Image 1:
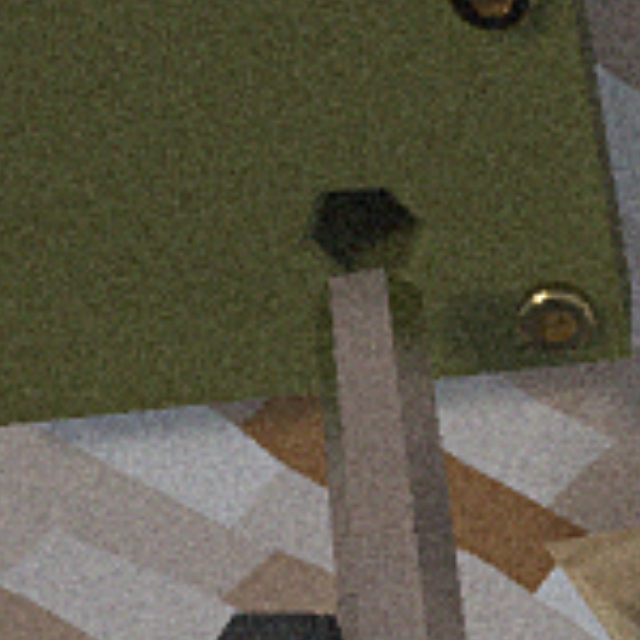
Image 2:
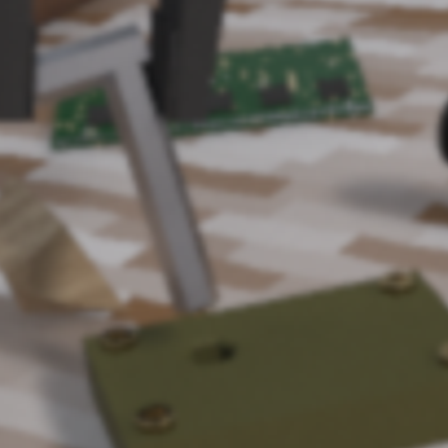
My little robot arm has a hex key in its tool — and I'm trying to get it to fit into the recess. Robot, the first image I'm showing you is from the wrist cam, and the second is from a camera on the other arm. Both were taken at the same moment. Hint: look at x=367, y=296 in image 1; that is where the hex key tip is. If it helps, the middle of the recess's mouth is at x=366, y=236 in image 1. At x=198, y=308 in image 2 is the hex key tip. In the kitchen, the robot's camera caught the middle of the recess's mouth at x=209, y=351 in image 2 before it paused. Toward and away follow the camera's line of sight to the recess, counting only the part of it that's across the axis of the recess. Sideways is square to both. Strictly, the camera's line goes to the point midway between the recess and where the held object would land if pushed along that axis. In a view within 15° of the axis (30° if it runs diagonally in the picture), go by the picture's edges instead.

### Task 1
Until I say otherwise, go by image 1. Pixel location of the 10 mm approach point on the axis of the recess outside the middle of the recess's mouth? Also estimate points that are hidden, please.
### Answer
x=349, y=307
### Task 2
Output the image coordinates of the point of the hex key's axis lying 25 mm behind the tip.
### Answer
x=397, y=577
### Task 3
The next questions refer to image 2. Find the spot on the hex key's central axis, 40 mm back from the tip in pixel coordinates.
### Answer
x=124, y=69
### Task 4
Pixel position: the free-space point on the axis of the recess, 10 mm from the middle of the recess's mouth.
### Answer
x=203, y=296
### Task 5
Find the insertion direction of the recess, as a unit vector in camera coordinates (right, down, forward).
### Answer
[0.12, 0.89, 0.44]
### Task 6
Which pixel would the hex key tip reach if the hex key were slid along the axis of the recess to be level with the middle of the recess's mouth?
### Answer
x=204, y=350
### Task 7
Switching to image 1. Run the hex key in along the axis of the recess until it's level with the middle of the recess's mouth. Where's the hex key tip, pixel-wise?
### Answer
x=379, y=241
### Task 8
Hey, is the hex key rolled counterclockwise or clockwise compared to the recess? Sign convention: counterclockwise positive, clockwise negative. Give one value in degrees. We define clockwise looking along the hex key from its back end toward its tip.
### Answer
0
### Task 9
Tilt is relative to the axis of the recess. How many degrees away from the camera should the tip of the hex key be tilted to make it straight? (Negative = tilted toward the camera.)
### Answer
14°
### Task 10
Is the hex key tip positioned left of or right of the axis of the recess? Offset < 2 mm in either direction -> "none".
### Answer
none
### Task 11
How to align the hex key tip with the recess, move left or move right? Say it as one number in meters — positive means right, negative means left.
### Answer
-0.001
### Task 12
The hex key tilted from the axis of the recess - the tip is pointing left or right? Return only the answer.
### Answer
Left
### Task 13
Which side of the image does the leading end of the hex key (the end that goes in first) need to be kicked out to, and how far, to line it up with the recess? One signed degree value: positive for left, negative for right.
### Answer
-13°
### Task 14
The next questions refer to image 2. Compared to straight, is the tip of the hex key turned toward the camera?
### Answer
Yes
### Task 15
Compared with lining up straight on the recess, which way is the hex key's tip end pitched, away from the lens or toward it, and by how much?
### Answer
Toward the lens, 16°
